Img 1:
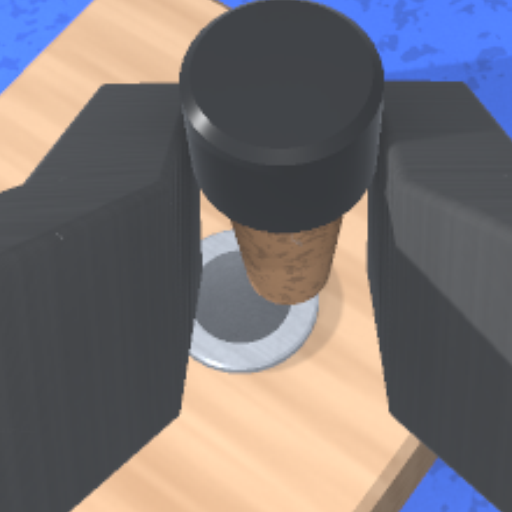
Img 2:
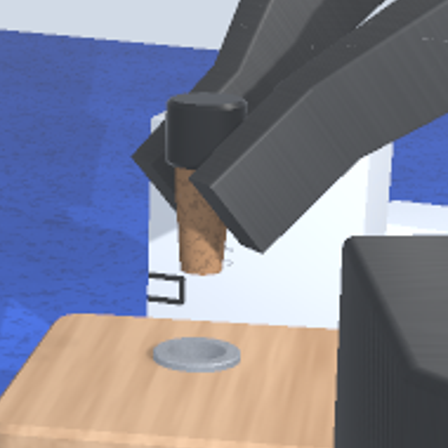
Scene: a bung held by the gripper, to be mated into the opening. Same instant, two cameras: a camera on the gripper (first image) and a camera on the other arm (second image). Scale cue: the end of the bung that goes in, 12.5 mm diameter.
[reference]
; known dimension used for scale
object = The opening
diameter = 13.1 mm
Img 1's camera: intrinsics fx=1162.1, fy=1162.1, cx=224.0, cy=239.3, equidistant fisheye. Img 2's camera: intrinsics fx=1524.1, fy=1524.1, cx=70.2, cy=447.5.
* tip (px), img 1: [288, 266]
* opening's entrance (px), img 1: [241, 295]
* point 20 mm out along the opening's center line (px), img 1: [231, 222]
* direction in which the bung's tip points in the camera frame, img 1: [0.06, 0.45, 0.89]
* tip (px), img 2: [201, 269]
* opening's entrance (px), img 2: [196, 350]
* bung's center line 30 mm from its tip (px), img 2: [205, 135]
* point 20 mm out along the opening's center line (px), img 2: [199, 264]
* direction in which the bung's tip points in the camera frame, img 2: [0.00, 0.92, 0.38]
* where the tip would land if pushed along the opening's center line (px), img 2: [198, 340]
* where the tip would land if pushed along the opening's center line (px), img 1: [290, 324]

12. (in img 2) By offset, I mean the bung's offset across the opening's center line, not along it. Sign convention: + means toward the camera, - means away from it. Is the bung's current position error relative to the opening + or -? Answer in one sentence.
The error is -.
